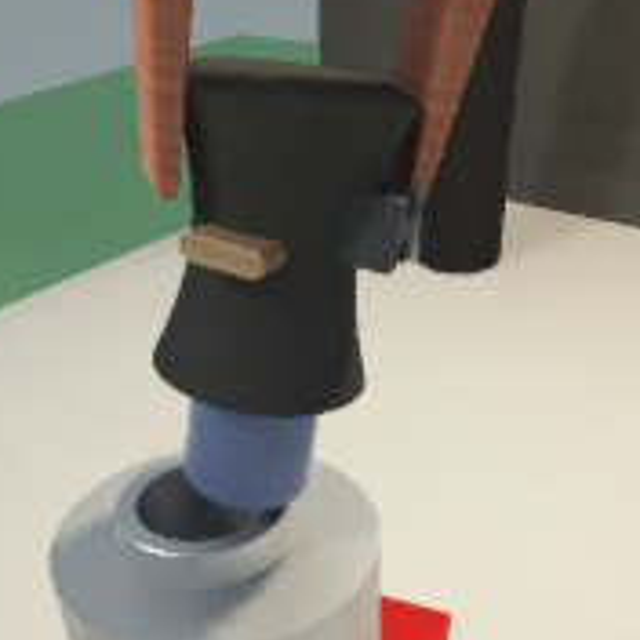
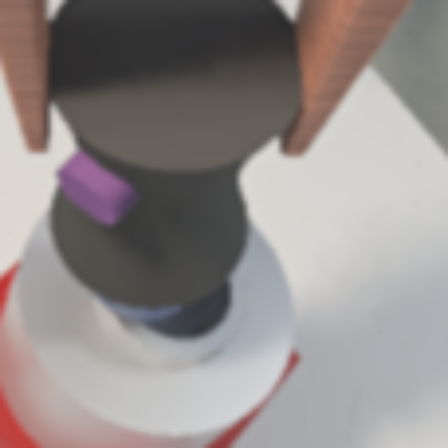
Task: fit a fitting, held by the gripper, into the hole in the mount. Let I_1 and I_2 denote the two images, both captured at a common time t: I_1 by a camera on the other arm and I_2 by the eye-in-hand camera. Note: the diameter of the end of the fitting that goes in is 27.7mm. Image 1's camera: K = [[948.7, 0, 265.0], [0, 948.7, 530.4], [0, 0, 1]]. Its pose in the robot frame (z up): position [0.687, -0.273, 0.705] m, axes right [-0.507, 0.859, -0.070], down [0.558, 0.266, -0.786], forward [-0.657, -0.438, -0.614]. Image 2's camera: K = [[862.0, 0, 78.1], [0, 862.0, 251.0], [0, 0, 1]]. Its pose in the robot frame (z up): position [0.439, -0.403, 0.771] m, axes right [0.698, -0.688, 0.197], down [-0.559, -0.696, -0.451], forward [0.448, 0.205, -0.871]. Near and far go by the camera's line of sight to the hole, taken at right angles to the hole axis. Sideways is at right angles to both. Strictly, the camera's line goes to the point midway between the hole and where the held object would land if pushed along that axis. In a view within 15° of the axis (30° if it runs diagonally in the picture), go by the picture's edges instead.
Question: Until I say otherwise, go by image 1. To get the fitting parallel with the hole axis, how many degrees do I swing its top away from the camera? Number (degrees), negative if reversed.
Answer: -2
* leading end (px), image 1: (245, 476)
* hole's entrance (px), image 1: (201, 499)
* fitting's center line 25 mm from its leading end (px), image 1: (258, 374)
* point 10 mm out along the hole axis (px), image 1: (196, 462)
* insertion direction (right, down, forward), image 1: [0.07, 0.79, 0.61]
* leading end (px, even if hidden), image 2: (141, 270)
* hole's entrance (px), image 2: (176, 285)
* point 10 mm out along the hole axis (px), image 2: (188, 268)
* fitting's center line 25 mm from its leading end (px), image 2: (148, 222)
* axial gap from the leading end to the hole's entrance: 4.4 mm
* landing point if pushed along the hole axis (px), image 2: (136, 278)
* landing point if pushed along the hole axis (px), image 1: (247, 492)
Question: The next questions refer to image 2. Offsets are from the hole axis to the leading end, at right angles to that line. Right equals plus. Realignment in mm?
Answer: 9.3 mm
